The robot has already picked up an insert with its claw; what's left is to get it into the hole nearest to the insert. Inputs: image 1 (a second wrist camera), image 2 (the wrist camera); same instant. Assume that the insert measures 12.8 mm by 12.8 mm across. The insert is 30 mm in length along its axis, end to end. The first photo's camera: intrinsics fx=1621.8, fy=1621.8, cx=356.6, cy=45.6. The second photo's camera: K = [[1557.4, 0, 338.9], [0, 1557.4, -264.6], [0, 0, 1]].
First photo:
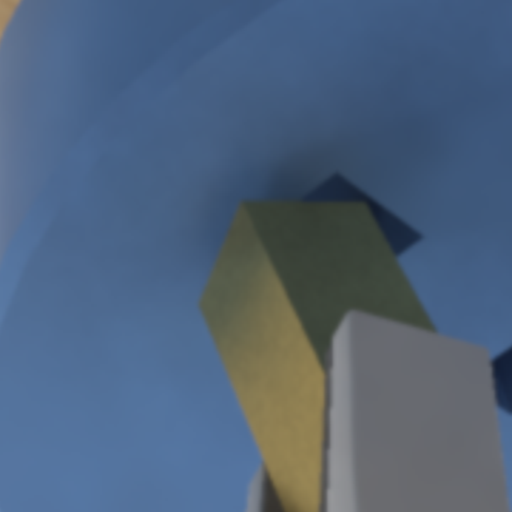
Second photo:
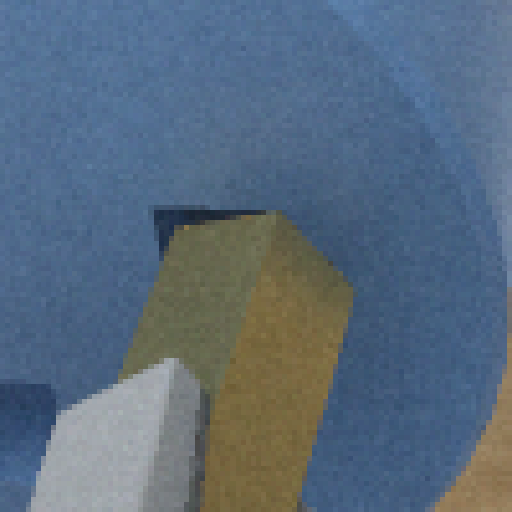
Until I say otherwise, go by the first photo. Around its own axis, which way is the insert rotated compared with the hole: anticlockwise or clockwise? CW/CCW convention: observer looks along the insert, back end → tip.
anticlockwise
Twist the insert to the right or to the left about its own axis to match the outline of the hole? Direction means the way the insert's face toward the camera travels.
right
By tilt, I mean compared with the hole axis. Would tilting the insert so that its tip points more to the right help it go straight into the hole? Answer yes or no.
yes
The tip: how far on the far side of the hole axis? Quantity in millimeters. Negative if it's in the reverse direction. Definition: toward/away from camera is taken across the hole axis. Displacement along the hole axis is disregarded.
-2.6
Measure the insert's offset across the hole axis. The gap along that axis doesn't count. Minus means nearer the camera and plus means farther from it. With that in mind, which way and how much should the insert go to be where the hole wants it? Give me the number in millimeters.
+2.6 mm
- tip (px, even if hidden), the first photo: (278,247)
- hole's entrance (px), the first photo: (329,243)
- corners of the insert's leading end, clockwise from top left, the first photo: (243,200), (352,203), (312,291), (205,292)
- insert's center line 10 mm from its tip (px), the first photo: (316,325)
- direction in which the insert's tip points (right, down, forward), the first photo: [-0.37, -0.60, 0.71]
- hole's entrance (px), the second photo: (225,255)
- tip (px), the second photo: (267,252)
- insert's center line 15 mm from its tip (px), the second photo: (218,402)
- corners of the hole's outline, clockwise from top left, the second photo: (149,206), (284,212), (298,303), (169,296)
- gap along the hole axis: 1.5 mm
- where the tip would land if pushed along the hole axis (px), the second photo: (270,239)
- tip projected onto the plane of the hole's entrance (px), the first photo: (276,236)
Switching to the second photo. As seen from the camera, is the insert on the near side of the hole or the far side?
near
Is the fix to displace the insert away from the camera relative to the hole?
Yes
